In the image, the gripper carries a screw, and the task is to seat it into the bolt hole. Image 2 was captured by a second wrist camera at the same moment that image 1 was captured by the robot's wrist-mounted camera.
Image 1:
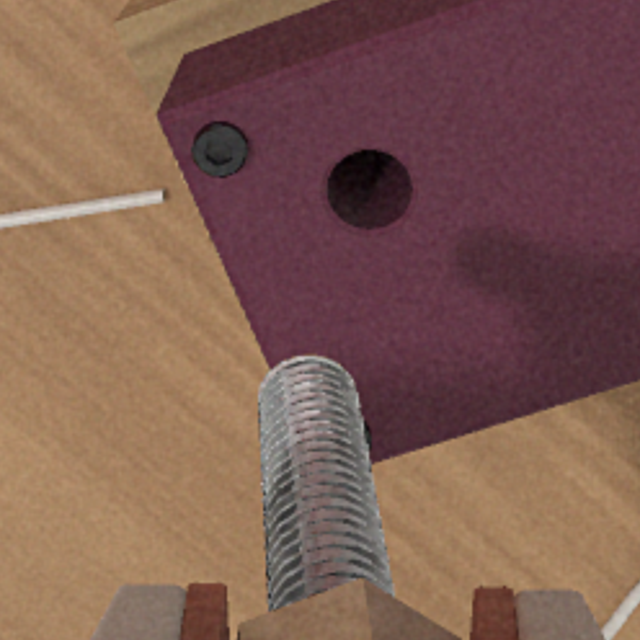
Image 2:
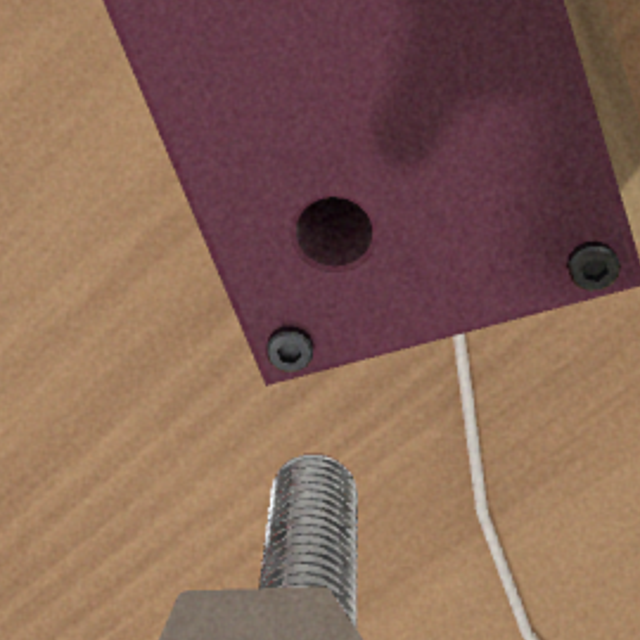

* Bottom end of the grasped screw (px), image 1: (307,396)
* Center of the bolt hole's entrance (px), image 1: (369,192)
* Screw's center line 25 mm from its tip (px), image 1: (333,618)
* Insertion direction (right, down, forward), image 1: [0.00, -0.34, 0.94]
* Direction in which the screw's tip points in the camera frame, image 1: [-0.10, -0.34, 0.93]
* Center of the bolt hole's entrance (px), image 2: (334,234)
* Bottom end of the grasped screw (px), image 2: (314,489)
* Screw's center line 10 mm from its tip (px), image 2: (310,555)
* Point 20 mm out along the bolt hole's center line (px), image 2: (329,315)
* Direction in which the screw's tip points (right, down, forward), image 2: [0.12, -0.27, 0.96]
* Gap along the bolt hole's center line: 43.2 mm
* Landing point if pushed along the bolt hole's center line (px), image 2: (328,270)
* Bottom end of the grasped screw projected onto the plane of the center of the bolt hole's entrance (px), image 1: (323,187)

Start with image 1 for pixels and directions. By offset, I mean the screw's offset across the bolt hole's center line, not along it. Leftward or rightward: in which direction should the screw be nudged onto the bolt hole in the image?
Rightward

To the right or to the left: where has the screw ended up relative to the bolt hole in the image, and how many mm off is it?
To the left, 5.0 mm

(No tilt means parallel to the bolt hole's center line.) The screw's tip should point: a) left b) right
b
